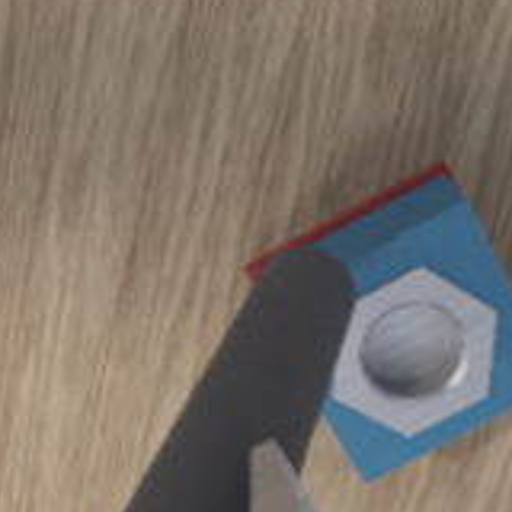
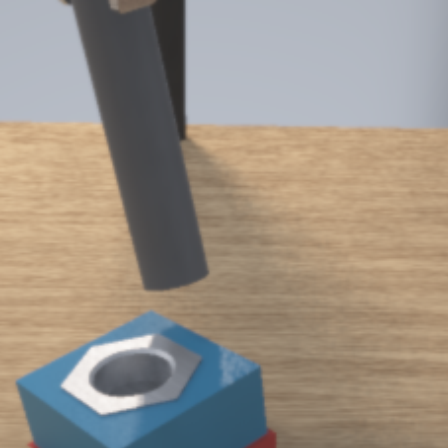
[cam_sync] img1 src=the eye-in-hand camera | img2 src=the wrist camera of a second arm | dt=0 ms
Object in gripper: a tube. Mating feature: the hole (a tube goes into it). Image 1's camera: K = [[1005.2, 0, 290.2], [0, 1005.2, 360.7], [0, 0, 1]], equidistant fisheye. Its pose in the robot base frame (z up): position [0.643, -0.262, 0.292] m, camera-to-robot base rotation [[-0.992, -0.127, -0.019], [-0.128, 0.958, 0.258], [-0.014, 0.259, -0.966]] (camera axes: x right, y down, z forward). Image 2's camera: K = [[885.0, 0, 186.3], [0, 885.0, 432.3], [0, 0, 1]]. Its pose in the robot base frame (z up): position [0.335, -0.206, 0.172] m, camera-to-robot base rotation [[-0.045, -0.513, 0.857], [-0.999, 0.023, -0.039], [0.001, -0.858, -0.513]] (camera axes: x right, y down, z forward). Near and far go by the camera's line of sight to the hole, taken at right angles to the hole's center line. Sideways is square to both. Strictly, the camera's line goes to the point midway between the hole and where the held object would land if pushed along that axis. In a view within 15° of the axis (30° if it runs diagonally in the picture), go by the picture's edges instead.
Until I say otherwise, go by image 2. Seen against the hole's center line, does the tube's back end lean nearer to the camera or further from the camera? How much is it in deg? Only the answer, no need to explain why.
14° further
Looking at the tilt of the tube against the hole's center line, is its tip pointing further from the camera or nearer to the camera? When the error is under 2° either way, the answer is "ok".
nearer
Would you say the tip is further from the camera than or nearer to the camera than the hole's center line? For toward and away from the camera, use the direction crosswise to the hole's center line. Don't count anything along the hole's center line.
further
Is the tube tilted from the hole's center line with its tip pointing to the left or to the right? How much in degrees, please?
4° right
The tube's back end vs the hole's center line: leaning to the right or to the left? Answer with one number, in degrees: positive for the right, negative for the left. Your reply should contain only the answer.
-4
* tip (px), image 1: [306, 294]
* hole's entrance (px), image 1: [414, 354]
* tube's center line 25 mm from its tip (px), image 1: [287, 337]
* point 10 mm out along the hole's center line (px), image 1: [421, 370]
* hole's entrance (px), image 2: [131, 371]
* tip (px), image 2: [176, 280]
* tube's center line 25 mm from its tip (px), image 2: [160, 211]
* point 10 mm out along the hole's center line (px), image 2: [126, 346]
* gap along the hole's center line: 14.7 mm
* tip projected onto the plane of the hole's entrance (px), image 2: [182, 315]
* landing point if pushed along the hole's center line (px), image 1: [301, 274]
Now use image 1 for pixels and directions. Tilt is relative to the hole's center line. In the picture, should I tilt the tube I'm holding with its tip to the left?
Yes
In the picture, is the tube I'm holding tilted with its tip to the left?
No
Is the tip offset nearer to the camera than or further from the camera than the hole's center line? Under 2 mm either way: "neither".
nearer
